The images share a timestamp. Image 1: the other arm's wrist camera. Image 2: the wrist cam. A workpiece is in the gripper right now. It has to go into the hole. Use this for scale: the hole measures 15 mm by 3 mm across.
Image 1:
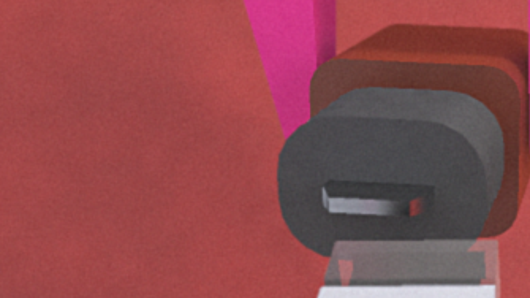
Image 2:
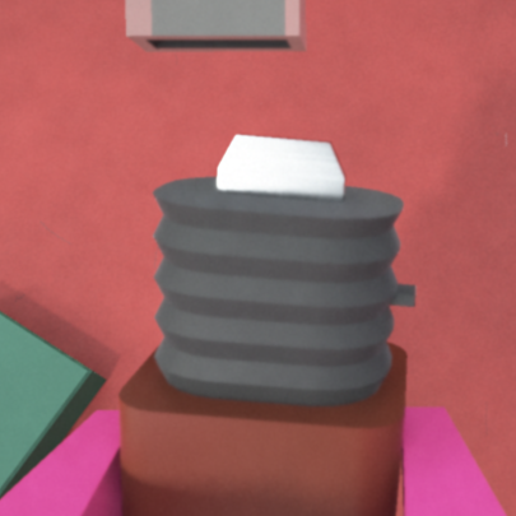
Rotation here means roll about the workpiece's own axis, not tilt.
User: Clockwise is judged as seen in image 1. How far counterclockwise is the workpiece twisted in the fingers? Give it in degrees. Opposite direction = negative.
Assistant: -2

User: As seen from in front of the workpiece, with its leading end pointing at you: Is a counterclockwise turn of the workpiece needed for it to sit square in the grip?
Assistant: yes
